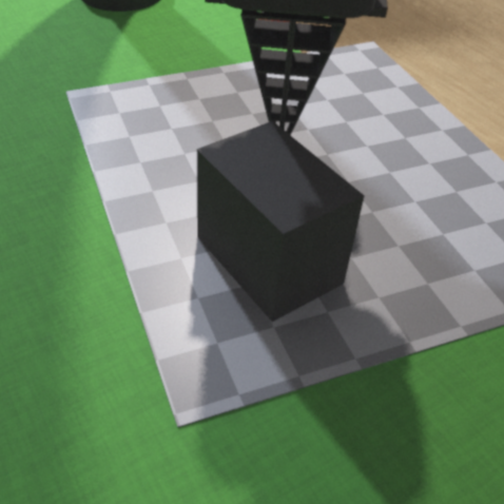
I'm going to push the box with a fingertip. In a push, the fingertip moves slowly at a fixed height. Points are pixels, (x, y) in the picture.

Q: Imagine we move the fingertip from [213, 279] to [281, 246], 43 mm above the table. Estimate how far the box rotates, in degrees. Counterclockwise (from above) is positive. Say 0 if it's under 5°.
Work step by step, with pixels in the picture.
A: In the picture, it goes mostly right.
The center of mass is at [272, 218]. Projected to the push's height, it's at [273, 208].
The push's line passes below the center of mass.
Pushing right, below the center of mass, turns it counterclockwise.
Answer: 22
